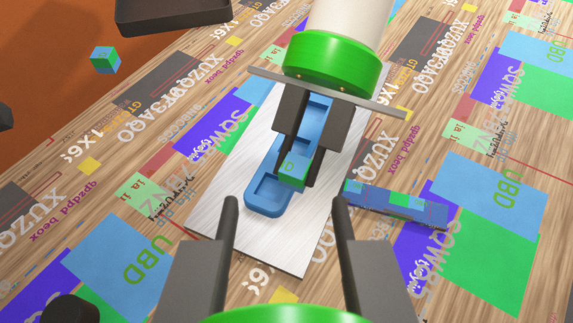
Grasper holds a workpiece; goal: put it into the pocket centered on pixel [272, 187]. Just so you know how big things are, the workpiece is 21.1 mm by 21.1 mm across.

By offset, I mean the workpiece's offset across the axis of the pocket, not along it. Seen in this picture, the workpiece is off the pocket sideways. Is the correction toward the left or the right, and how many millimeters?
Toward the left, 20 mm
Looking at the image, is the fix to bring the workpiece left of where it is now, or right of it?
The fix is to bring it left.
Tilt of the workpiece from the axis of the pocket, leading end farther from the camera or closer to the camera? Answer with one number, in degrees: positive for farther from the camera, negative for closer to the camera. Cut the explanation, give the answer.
+1
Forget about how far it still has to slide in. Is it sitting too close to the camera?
No
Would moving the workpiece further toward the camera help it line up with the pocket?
Yes
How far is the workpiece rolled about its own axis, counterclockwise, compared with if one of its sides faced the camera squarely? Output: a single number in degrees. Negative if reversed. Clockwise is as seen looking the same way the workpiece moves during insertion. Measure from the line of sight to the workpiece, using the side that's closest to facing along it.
-23
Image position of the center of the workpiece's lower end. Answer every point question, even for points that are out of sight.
[295, 179]
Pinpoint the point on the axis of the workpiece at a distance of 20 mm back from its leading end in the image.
[295, 166]
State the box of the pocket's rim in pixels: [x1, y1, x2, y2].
[253, 171, 290, 203]
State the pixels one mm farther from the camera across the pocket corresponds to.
1.0
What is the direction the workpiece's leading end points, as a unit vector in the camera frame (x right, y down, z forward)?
[0.03, 0.54, 0.84]
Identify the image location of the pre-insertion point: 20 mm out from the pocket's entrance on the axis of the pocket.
[271, 174]
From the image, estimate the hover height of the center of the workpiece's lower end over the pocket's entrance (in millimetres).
7 mm
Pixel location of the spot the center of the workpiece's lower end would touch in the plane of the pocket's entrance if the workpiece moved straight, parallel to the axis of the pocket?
[295, 184]
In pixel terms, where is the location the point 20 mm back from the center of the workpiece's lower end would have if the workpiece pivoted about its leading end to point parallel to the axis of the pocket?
[295, 166]
